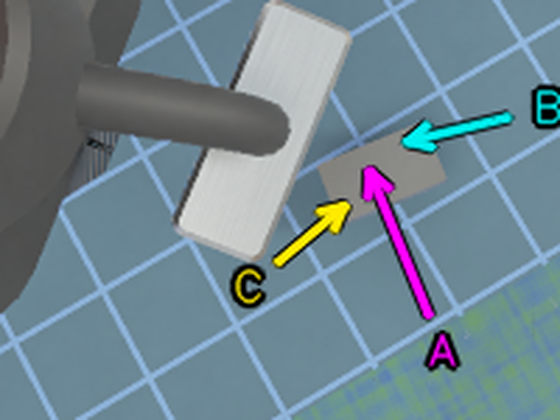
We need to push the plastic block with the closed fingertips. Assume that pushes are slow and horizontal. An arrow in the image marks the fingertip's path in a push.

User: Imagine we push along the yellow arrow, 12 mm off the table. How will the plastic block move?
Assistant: It slides along with almost no turn.
